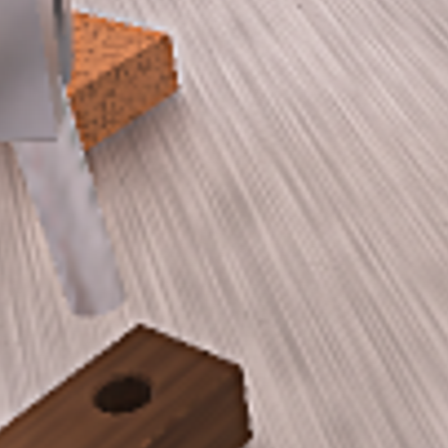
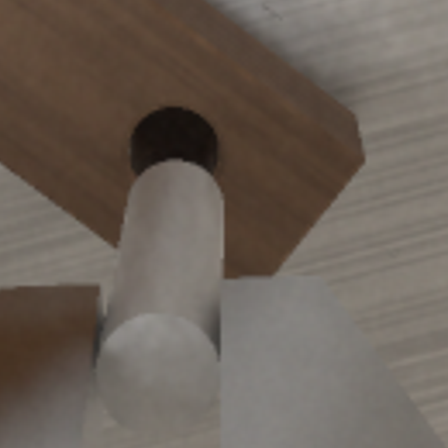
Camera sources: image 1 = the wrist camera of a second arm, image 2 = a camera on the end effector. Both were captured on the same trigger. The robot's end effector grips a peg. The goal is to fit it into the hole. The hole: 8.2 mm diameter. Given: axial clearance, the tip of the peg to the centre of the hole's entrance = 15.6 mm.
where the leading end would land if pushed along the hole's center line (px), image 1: (119, 389)
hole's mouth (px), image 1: (122, 392)
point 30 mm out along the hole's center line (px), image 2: (162, 282)
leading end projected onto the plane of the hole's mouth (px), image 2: (180, 148)
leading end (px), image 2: (175, 208)
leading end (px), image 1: (97, 299)
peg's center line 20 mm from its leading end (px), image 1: (54, 165)
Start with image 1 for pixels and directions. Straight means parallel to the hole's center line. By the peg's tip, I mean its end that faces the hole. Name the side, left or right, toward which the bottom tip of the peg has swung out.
right
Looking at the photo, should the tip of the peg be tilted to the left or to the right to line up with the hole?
To the left.
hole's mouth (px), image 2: (173, 153)
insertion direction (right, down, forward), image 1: [0.06, 0.71, 0.70]
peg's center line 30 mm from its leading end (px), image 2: (162, 337)
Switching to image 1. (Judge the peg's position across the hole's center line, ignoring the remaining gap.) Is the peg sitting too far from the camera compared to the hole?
Yes
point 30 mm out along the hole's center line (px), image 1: (77, 206)
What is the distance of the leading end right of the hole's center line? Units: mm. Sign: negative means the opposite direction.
-0.3
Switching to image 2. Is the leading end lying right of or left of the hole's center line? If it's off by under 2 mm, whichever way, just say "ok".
ok
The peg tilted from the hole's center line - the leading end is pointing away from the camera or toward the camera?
away
